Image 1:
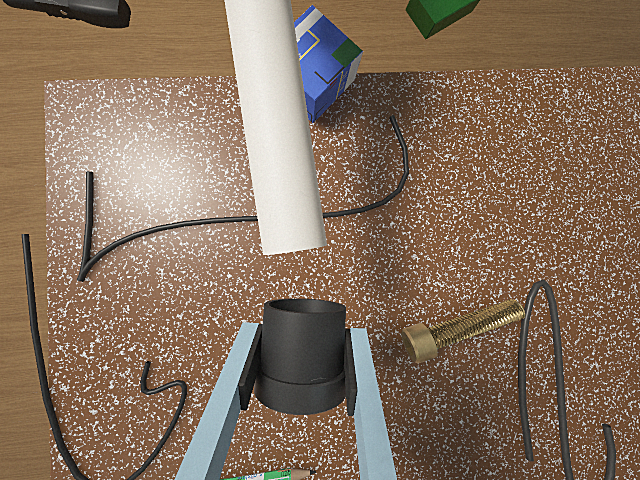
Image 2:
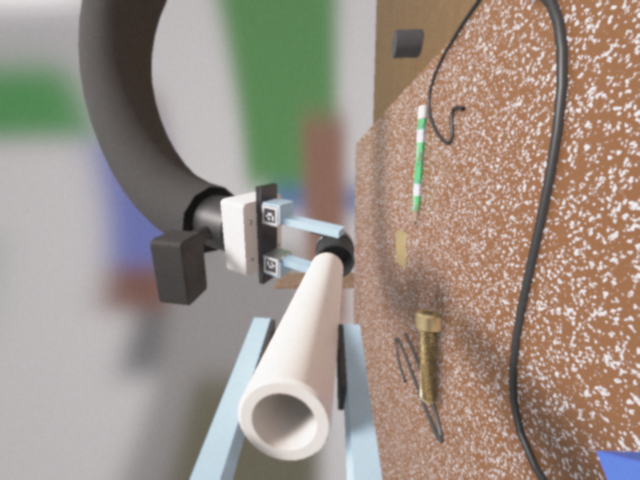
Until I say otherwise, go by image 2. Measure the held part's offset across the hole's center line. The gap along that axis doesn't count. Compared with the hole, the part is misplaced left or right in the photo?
Left

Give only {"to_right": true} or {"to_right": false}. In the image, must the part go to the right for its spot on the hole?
{"to_right": true}

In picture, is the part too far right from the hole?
No

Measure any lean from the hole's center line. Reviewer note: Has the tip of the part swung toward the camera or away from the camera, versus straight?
The tip has swung 12° away from the camera.

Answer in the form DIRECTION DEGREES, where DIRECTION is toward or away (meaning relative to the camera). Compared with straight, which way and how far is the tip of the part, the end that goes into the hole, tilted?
away 12

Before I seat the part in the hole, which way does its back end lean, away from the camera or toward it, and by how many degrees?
Toward the camera, by 12 degrees.

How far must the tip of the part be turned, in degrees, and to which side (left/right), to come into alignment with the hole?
4 degrees, left

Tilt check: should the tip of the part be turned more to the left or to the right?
left

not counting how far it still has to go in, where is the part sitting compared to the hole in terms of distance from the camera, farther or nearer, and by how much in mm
nearer, 4.6 mm
